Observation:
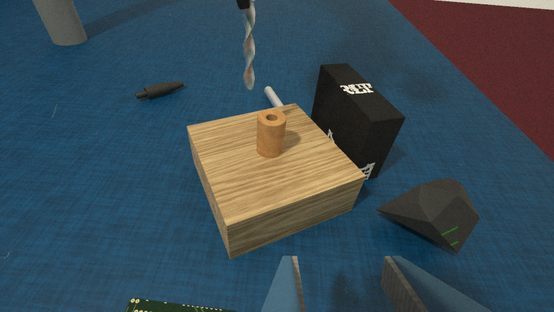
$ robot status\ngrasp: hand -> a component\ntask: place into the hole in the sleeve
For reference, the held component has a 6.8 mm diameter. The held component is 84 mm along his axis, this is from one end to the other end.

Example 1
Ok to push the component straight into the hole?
Not yet. Move the component 14.3 mm right and 16.0 mm toward the camera. Then push it straight in.
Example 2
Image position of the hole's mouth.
(271, 116)
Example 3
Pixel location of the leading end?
(248, 87)
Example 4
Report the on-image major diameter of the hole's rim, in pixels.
12 px
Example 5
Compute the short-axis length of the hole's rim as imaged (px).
7 px
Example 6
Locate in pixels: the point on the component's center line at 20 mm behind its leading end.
(248, 54)
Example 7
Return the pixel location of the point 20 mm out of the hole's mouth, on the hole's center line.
(274, 85)
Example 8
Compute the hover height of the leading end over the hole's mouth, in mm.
9.8 mm
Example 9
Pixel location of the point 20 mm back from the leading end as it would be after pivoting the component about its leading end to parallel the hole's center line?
(248, 54)
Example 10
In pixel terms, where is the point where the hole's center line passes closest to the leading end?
(272, 102)
